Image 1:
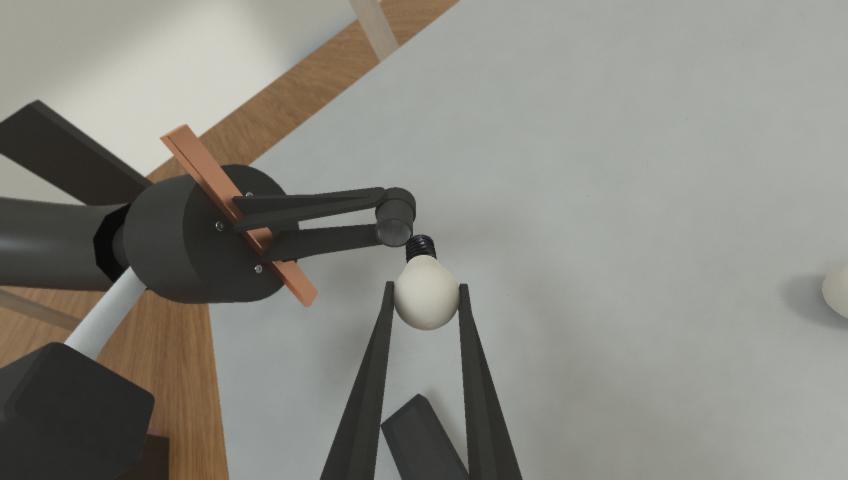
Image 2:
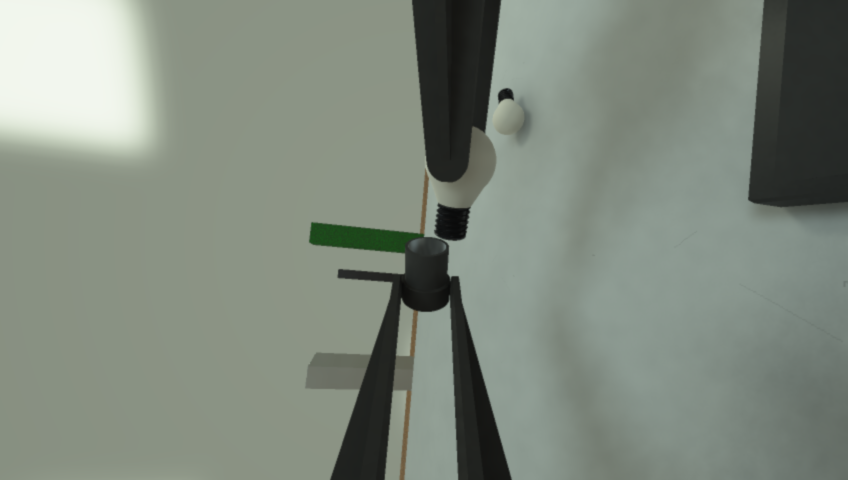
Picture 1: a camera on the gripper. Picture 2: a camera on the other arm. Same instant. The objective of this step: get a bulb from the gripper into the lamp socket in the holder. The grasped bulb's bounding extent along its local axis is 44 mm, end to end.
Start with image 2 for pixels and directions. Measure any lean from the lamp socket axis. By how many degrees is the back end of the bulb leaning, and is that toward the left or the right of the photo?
4°, toward the right.
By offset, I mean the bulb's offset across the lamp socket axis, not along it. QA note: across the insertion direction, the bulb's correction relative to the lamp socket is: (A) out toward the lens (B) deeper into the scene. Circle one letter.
A
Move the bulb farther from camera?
No
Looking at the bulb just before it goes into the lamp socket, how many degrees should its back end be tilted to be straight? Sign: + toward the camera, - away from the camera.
+3°
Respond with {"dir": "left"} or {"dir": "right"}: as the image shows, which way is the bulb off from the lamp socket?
{"dir": "right"}
